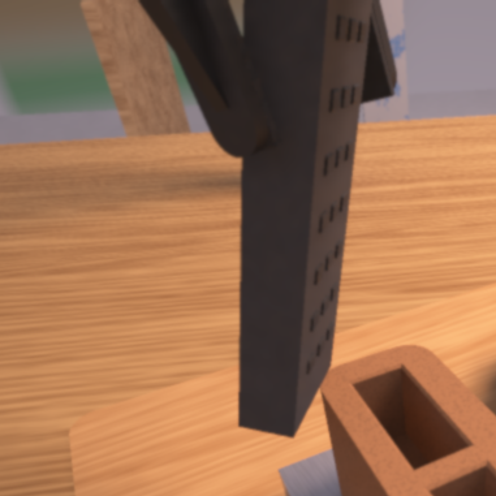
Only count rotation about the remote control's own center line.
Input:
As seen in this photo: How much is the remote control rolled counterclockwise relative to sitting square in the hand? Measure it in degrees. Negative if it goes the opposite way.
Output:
18.0
